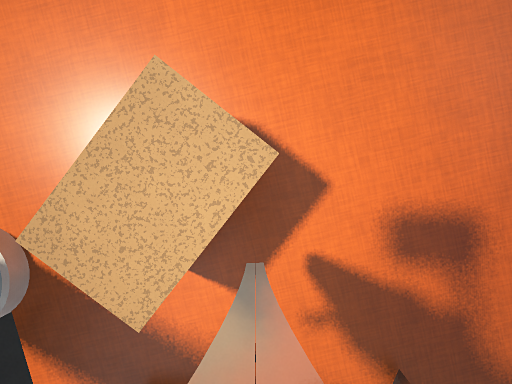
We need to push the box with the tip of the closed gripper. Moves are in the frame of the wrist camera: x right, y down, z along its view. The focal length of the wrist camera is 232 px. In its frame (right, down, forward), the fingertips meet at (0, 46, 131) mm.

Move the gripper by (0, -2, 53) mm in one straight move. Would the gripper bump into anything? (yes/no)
no
